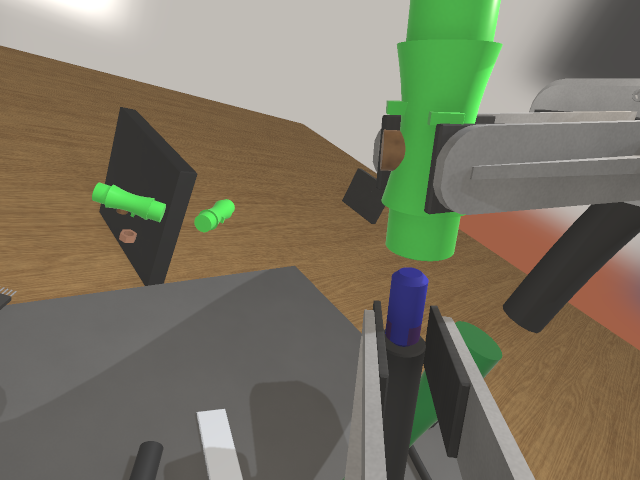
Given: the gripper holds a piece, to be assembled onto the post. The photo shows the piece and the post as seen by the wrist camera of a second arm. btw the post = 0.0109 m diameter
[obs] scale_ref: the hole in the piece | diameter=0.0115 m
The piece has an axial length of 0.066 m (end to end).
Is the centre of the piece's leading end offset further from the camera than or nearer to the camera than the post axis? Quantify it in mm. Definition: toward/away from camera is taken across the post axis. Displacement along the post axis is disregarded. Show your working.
Leading end at [419, 247], post at [410, 272]
Gap along the axis ≈ 8.7 mm
Pushed straight on, it lands at [415, 273]
Its miss has a component of 0.9 px nearer to the camera
Scale that way ≈ 1.45 px/mm
Offset = 0.9 / 1.45 = 0.6 mm
Final answer: nearer, 0.6 mm
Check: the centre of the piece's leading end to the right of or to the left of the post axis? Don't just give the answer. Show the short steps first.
Leading end at [419, 247], post at [410, 272]
Gap along the axis ≈ 8.7 mm
Pushed straight on, it lands at [415, 273]
Its miss has a component of 4.7 px to the right
Scale that way ≈ 3.43 px/mm
Offset = 4.7 / 3.43 = 1.4 mm
Final answer: right
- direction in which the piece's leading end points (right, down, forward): [-0.03, 0.93, 0.37]
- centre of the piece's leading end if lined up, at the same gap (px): [414, 245]
